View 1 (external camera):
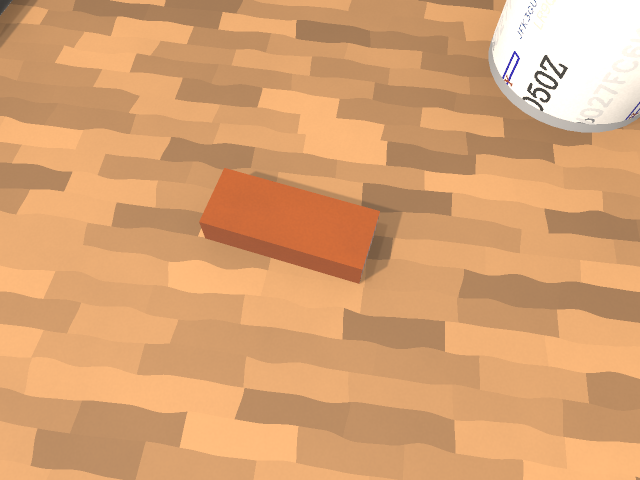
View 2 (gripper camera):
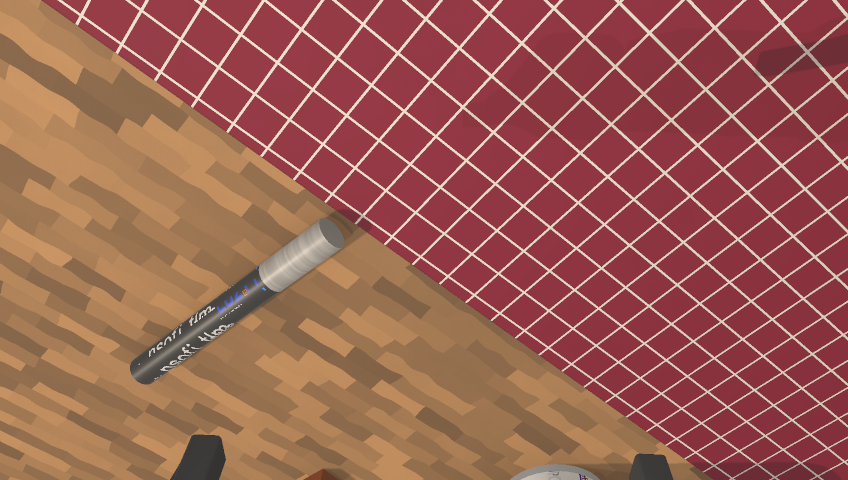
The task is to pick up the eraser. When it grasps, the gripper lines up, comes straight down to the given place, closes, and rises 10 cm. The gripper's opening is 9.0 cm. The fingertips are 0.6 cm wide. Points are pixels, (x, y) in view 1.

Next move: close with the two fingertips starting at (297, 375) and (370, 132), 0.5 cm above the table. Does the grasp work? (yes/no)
yes
